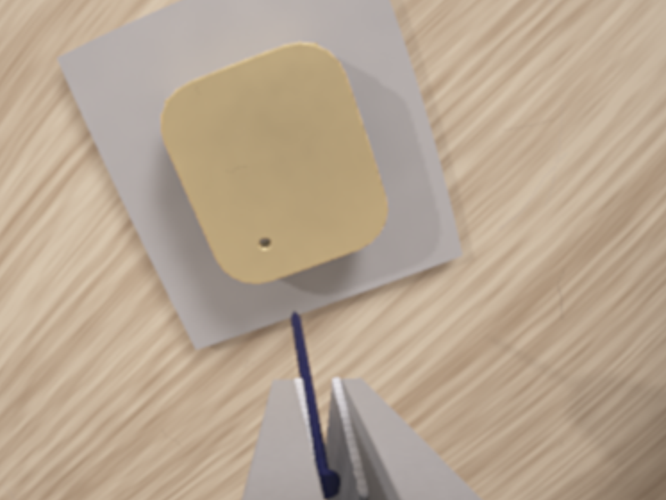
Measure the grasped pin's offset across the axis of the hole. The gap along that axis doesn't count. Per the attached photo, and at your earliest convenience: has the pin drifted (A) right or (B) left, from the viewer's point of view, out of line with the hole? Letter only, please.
A

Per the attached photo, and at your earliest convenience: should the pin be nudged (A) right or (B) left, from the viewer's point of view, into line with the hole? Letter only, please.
B

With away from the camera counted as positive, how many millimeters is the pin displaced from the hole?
2.9 mm

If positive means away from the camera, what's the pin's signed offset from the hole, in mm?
+2.9 mm
